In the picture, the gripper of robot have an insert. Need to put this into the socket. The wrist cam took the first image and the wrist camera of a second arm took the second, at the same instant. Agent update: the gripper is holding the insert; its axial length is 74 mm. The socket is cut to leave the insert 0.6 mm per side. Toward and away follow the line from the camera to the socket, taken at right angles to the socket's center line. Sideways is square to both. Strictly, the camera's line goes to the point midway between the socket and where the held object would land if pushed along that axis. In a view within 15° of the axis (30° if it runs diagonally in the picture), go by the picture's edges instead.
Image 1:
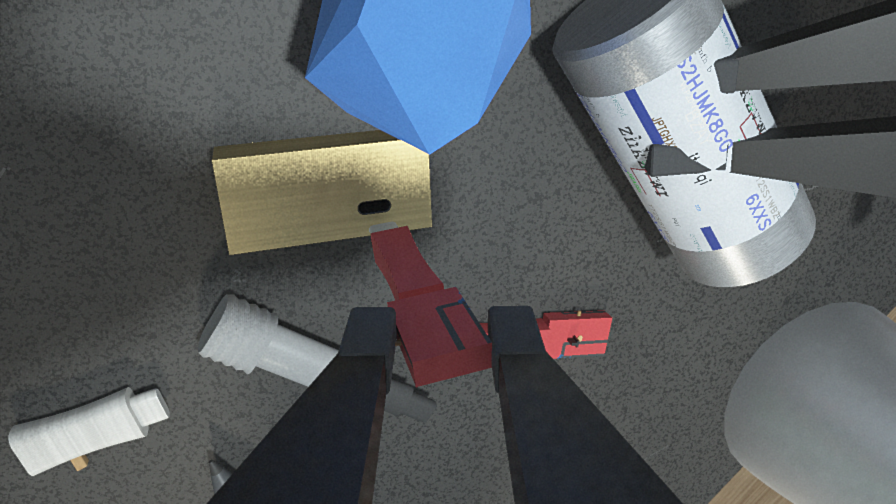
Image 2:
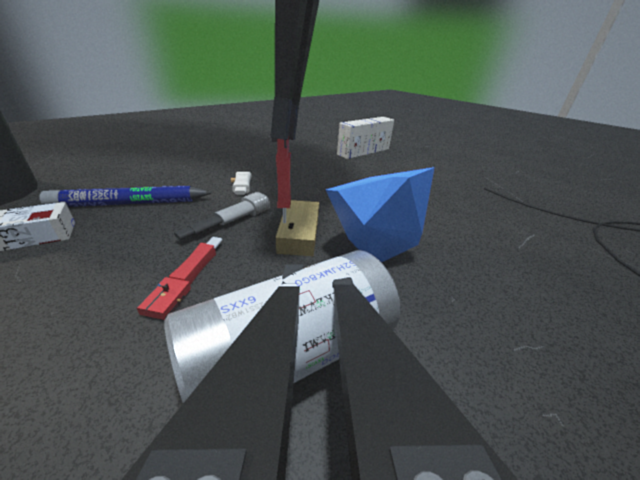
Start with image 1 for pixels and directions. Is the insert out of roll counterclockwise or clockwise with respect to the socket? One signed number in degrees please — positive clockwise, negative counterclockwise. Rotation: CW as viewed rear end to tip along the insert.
-4
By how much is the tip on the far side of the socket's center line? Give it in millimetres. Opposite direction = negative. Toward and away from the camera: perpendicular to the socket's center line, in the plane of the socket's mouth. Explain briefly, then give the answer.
Image 1: tip at (382, 226), socket at (374, 207)
Image 2: tip at (284, 220), socket at (291, 225)
Let g be the gap along the axis, d the offset away from image 1's camera, and s the offset to the right in image 1
s ≈ -0.6 mm
In image 1 it looks 6.2 mm out along the axis: 0.37 g + 0.93 d = 6.2
In image 2 it looks 3.9 mm out along the axis: 0.85 g - 0.12 d - 0.51 s = 3.9
Solving: g = 4.9 mm, d = 4.7 mm
Final answer: +4.7
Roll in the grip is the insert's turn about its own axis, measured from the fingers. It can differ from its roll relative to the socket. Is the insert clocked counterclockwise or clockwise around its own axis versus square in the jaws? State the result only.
Counterclockwise
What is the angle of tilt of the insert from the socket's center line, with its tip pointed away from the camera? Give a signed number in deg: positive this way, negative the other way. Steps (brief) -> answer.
If it were straight, the insert would be seen about 24° from end-on
It's seen about 24° from end-on
Its rear end leans 24 - 24 = 0°
Final answer: 0
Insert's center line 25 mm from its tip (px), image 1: (400, 261)
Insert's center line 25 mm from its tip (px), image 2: (284, 189)
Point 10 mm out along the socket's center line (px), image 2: (291, 214)
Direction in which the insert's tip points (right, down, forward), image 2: [-0.05, 0.82, 0.57]
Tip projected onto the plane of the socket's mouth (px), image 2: (284, 226)
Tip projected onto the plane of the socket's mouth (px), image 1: (379, 221)
